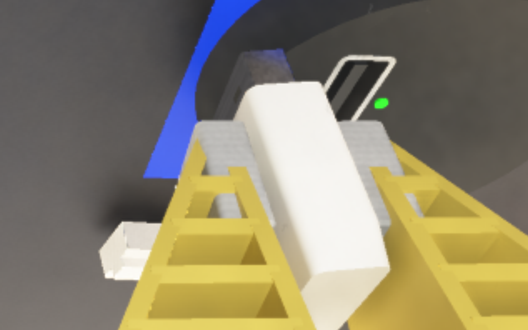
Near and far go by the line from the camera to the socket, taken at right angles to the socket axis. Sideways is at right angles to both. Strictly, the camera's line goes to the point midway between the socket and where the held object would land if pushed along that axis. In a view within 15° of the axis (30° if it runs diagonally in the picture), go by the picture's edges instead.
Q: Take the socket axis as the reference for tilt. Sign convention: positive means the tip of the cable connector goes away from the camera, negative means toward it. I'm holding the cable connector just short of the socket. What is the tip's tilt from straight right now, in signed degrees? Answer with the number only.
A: -3
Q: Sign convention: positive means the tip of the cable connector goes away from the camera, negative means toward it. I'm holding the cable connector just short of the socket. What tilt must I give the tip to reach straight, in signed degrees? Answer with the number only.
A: 3
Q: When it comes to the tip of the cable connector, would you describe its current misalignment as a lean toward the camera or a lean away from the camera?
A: Toward
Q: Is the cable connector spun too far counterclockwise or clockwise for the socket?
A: Counterclockwise
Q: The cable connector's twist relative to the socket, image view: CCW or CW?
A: CCW
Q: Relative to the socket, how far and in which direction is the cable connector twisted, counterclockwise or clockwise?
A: It's twisted 2° counterclockwise.
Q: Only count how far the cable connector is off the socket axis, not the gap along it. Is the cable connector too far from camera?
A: No
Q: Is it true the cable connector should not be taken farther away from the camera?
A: No
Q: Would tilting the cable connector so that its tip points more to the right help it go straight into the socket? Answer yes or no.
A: yes
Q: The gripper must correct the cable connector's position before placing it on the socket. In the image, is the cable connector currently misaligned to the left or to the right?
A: To the left
